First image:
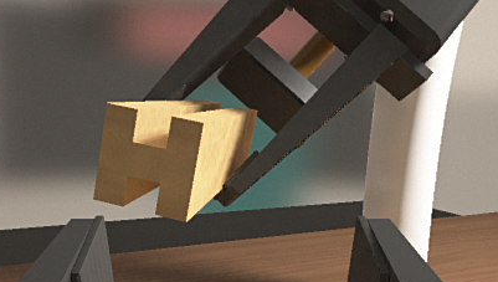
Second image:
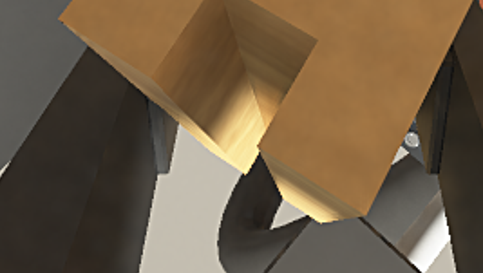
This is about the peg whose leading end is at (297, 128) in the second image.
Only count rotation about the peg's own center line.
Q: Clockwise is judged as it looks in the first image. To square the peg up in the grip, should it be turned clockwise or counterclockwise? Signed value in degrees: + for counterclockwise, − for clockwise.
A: -30.6
